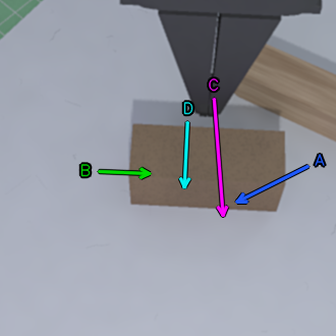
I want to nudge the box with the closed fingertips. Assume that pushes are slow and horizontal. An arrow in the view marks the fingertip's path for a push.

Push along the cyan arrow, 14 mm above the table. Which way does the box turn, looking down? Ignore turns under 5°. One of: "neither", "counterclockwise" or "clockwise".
counterclockwise
